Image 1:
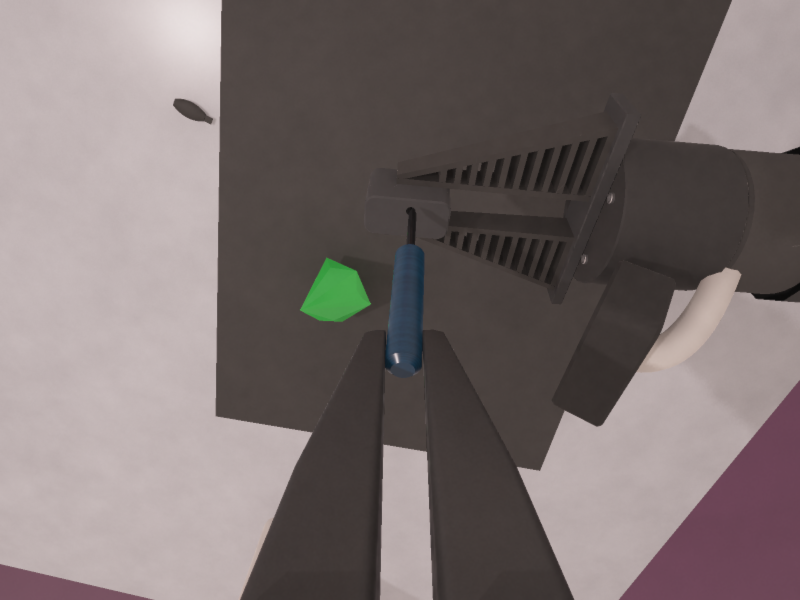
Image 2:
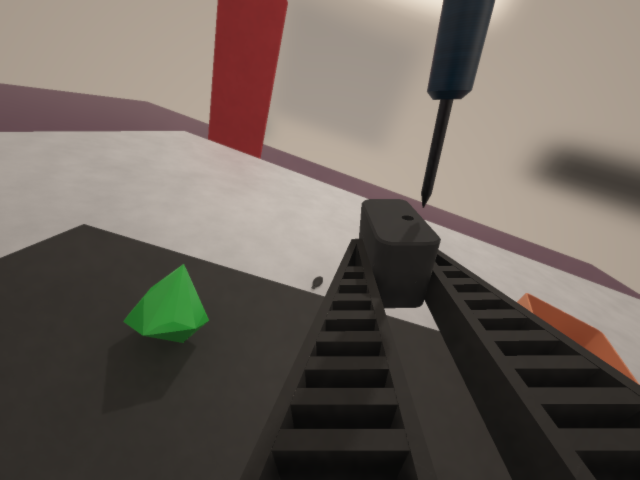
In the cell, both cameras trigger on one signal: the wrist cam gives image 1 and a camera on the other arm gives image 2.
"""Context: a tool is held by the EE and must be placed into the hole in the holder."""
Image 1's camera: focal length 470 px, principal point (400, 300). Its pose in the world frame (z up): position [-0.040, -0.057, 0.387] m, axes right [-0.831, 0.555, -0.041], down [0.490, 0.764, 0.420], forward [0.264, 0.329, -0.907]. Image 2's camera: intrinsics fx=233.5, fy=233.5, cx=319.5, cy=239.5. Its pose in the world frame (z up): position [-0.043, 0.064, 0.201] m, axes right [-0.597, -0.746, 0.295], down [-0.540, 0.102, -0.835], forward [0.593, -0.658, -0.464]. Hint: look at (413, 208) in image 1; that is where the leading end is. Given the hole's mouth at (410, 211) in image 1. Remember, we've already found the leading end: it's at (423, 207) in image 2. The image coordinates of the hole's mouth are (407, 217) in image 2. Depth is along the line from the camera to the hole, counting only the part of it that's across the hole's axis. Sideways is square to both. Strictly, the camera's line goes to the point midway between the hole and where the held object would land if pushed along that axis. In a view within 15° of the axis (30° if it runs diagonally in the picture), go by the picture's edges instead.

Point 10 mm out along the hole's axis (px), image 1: (409, 223)
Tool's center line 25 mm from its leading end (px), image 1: (410, 241)
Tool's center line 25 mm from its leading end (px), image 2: (440, 128)
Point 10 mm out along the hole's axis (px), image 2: (412, 190)
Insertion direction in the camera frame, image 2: [0.01, 0.87, 0.50]
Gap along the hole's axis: 4.2 mm
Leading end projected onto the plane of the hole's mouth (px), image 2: (420, 218)
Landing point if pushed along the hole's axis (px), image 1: (413, 202)
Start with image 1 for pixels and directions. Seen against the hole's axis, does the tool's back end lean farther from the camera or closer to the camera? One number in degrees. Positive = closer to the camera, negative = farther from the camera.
0
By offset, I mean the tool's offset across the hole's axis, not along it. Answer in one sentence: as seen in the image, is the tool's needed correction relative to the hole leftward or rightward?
Its needed correction is leftward.
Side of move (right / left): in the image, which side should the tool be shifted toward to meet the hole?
Left
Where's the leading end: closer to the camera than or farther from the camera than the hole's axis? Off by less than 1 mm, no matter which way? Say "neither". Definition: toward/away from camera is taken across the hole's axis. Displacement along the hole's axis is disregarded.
Closer
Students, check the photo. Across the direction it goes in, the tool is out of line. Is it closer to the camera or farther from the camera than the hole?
Closer
